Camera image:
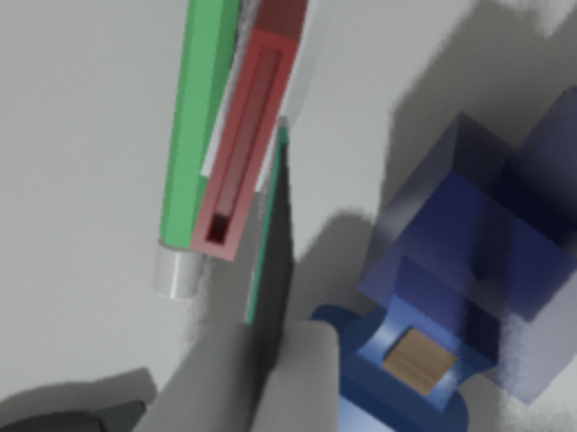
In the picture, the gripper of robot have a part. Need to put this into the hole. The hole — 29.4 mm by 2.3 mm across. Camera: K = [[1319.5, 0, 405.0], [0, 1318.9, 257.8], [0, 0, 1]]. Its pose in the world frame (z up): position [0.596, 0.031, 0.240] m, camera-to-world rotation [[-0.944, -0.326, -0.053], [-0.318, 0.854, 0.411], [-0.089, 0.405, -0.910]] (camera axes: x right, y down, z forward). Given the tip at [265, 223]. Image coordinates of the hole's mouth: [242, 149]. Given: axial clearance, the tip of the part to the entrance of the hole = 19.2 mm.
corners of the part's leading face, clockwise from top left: [278, 116], [287, 117], [252, 324], [243, 323]
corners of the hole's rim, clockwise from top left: [264, 47], [280, 52], [222, 244], [206, 239]
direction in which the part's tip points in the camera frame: [-0.10, -0.40, 0.91]
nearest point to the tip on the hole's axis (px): [227, 206]
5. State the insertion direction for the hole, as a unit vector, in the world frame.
[0.11, 0.00, -0.99]
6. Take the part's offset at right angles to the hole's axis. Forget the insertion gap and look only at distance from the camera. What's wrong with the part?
Too far from the camera.
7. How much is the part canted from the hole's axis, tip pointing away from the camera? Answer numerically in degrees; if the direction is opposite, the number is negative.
3
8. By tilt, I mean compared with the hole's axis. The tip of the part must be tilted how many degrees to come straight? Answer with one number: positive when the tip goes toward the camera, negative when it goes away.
+3°
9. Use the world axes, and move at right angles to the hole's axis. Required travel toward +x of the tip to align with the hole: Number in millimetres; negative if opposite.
5.0
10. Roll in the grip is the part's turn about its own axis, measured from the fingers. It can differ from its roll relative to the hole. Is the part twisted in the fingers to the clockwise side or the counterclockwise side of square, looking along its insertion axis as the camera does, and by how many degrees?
the clockwise side, 12 degrees
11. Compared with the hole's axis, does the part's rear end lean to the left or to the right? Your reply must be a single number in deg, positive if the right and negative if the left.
4
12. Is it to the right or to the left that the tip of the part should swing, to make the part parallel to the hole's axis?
right
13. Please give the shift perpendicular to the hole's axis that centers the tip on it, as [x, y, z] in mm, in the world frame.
[5.0, -0.8, 0.6]
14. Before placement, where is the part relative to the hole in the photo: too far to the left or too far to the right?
It's too far to the right.
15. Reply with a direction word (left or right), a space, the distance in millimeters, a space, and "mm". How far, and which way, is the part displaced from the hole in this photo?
right 5.0 mm
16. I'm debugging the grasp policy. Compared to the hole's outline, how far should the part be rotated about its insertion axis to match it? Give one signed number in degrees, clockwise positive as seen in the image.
7°
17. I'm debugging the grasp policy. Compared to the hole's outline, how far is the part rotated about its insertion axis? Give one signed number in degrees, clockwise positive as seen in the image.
-7°
